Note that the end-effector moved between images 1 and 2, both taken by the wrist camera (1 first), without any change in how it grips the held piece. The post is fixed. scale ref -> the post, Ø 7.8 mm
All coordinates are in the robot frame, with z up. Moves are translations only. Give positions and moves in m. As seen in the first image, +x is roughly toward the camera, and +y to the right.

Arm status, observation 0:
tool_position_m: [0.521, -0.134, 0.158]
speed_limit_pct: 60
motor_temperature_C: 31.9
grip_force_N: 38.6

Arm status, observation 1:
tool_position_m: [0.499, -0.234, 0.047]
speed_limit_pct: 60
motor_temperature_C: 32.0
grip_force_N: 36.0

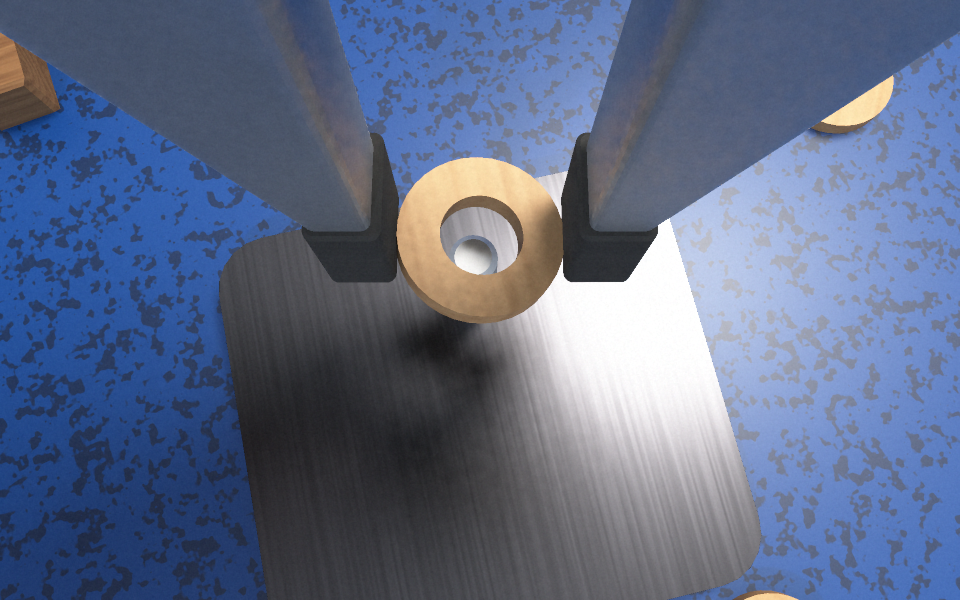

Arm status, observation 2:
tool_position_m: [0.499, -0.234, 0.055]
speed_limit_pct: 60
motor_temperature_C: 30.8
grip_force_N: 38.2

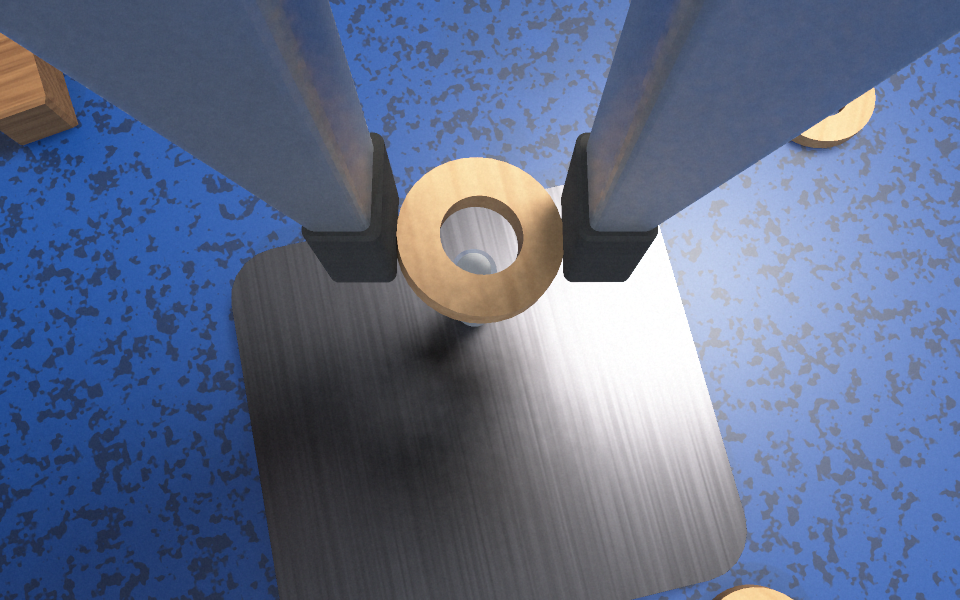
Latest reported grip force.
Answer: 38.2 N
